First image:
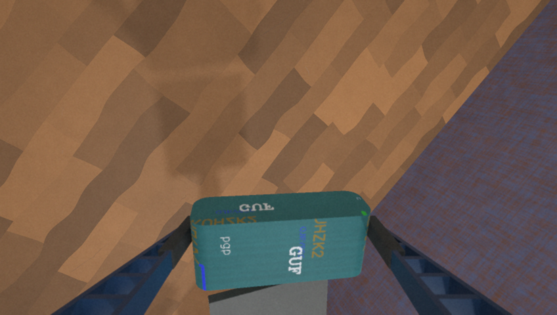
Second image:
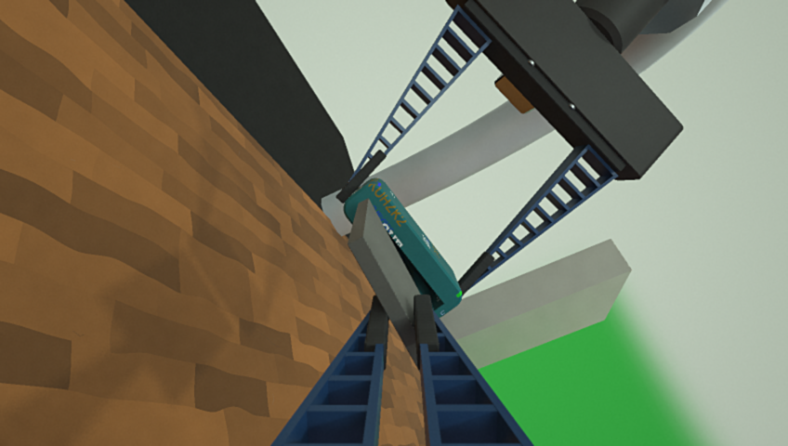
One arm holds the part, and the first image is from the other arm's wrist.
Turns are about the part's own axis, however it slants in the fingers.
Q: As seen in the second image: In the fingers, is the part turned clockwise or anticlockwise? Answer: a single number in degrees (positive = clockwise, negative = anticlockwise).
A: -27
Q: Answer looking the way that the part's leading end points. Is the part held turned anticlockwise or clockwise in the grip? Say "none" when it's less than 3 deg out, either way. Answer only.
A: anticlockwise
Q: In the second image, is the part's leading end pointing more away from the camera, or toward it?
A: away
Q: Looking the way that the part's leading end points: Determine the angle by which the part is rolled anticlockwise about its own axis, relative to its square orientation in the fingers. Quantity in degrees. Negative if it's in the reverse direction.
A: 27
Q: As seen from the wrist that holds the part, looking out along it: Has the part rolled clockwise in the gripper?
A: no
